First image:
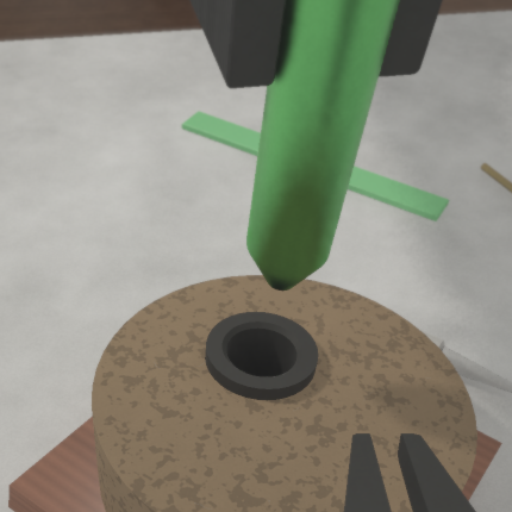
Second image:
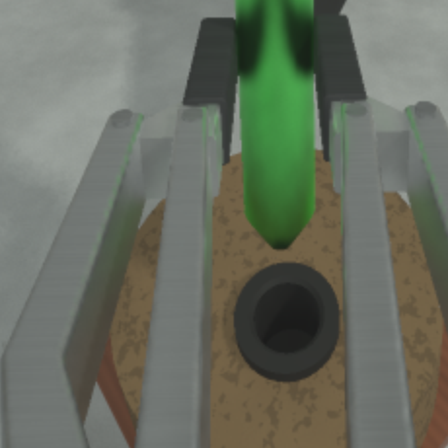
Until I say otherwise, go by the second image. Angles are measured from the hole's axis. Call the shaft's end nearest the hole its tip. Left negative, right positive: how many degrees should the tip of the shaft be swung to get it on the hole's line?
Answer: 3°

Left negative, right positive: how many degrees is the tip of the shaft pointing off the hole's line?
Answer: -3°

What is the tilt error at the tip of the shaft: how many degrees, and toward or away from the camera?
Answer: 9° toward the camera

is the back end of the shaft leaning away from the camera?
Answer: yes

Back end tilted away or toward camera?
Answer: away

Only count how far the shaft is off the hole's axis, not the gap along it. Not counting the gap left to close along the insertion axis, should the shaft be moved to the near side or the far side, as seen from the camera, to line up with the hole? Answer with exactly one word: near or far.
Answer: near
